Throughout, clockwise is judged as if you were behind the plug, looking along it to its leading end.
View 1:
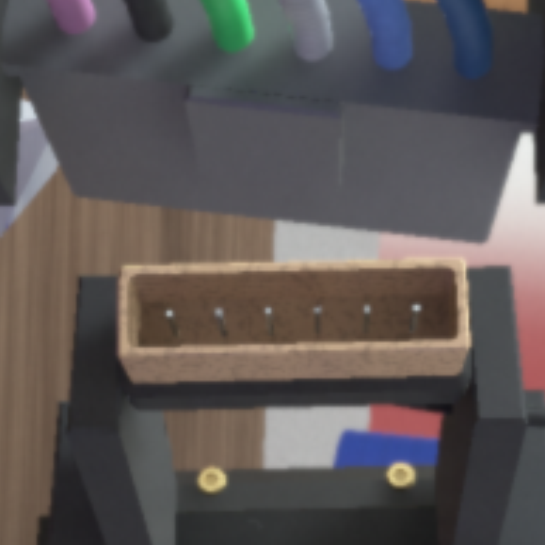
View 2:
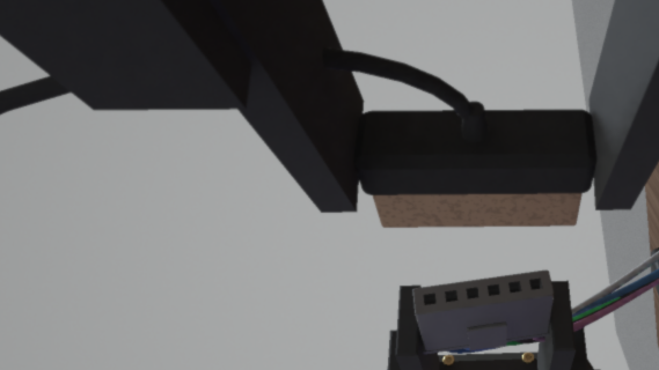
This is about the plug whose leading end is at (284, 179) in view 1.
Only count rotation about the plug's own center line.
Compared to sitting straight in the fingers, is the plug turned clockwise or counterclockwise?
clockwise
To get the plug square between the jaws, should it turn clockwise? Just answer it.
no
